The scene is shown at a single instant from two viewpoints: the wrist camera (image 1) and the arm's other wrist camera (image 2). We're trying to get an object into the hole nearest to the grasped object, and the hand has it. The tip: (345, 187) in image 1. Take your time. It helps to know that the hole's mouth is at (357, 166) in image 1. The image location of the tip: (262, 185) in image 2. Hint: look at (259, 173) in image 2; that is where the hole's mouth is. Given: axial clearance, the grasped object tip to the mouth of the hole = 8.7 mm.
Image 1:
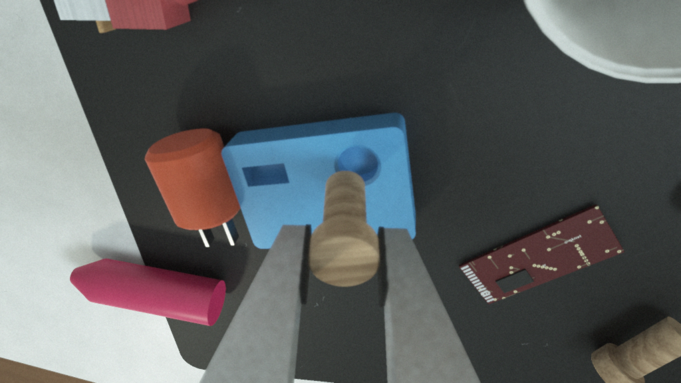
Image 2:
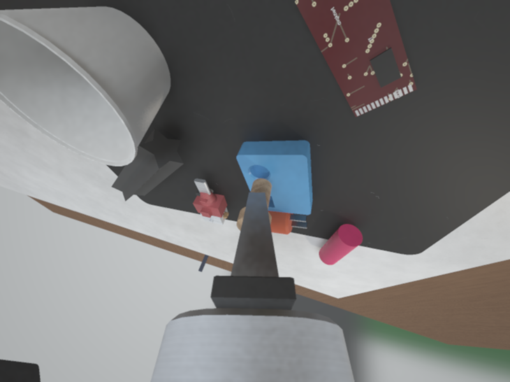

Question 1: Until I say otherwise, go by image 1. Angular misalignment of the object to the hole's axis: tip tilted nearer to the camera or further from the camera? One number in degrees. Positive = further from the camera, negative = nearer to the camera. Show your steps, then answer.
Tip at (345, 187)
30 mm back along its center line: (344, 243)
If it were straight, that would be at (331, 235)
The difference has a component of 5.7 px further from the camera
At about 2.48 px/mm, that's 5.7 / 2.48 = 2.3 mm
Its tail end leans asin(2.3 / 30) = 4° that way, so its tip points nearer to the camera
Answer: -4

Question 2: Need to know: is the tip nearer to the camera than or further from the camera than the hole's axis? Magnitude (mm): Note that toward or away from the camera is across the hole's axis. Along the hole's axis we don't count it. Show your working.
Image 1: tip at (345, 187), hole at (357, 166)
Image 2: tip at (262, 185), hole at (259, 173)
Let g be the gap along the axis, d the offset away from image 1's camera, and s the offset to the right in image 1
s ≈ -2.4 mm
In image 1 it looks 8.6 mm out along the axis: 0.47 g + 0.88 d + 0.01 s = 8.6
In image 2 it looks 8.1 mm out along the axis: 0.77 g - 0.04 d - 0.63 s = 8.1
Solving: g = 8.8 mm, d = 5.1 mm
Answer: further, 5.1 mm
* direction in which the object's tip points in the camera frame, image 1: [0.02, -0.61, 0.79]
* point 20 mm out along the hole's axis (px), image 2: (252, 193)
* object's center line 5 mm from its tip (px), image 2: (261, 190)
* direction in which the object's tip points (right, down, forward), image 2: [0.18, -0.71, 0.68]
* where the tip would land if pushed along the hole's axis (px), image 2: (264, 177)
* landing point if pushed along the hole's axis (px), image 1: (348, 175)
